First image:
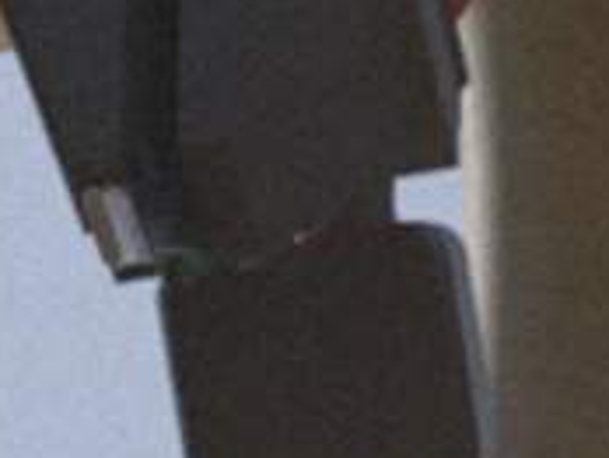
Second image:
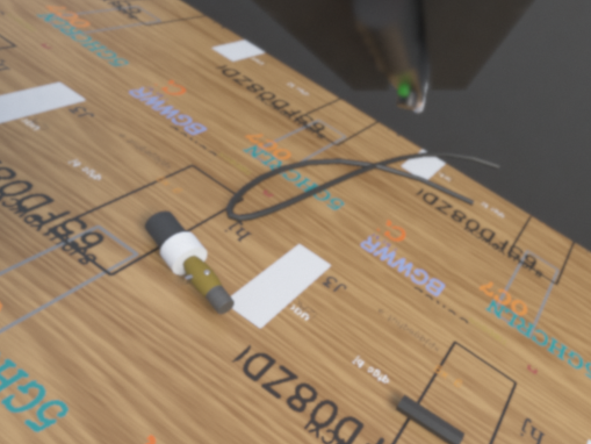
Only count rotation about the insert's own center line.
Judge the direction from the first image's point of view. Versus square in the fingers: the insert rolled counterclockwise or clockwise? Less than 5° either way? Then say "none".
Counterclockwise
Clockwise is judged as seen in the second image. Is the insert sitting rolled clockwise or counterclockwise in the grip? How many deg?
Clockwise, 10°
